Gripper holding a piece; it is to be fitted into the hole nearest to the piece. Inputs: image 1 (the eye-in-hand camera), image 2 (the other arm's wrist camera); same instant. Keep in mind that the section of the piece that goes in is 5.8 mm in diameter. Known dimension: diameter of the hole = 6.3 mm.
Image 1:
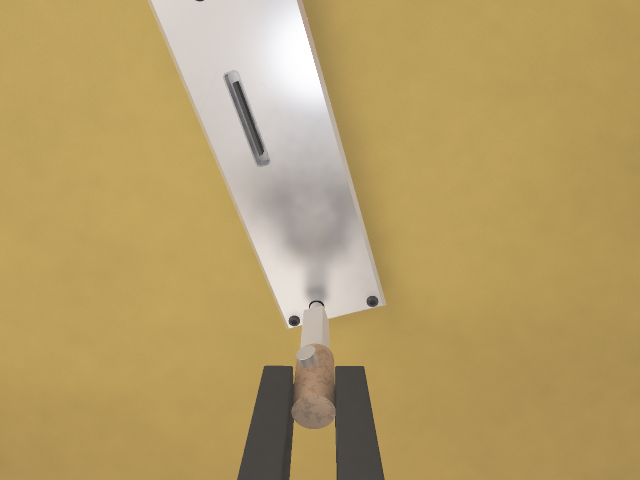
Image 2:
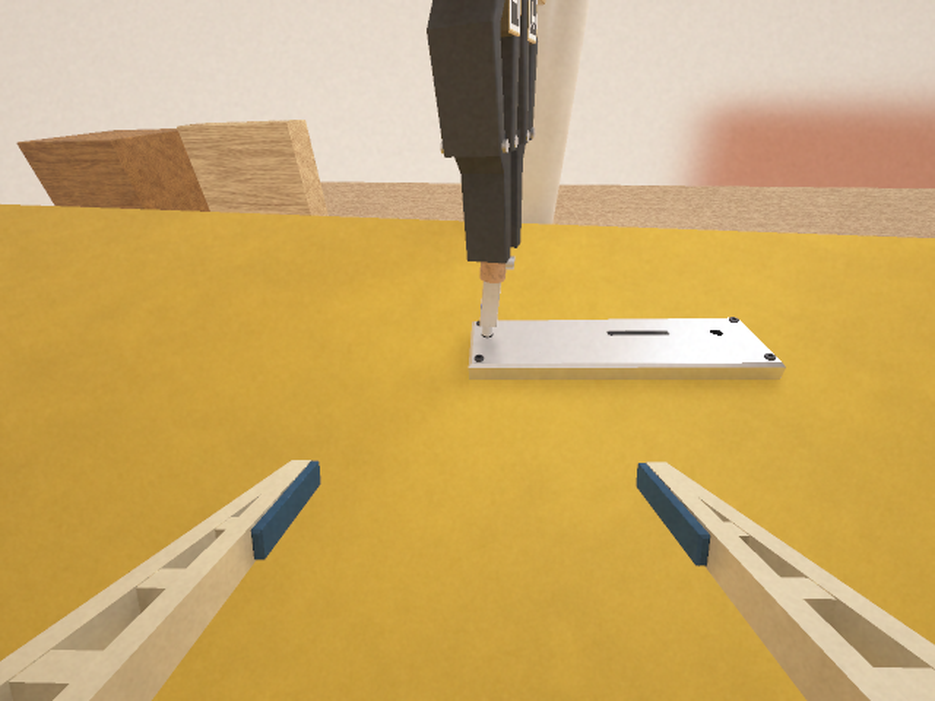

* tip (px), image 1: [316, 307]
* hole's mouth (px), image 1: [316, 306]
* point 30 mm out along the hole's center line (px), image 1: [317, 354]
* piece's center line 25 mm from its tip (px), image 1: [315, 341]
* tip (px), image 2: [487, 333]
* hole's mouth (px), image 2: [487, 334]
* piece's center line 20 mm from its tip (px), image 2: [489, 303]
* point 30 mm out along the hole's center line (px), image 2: [486, 287]
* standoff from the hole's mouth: 0.4 mm
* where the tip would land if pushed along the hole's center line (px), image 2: [487, 334]
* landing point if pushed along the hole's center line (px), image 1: [316, 307]

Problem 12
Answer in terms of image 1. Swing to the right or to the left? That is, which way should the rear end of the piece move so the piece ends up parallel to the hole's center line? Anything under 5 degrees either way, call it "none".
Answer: none

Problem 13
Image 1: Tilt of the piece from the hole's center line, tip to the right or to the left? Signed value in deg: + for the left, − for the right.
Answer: -1

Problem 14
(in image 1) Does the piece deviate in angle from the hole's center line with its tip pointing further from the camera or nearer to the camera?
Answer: further
